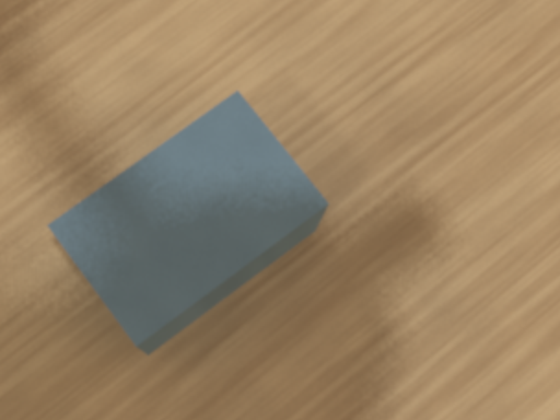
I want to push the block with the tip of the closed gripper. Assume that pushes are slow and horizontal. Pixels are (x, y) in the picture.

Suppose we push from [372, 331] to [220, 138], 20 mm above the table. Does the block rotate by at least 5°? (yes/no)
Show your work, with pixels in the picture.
In the picture, it goes mostly up.
The center of mass is at [191, 228]. Projected to the push's height, it's at [189, 221].
The push's line passes right of the center of mass.
Pushing up, right of the center of mass, turns it counterclockwise.
Answer: yes
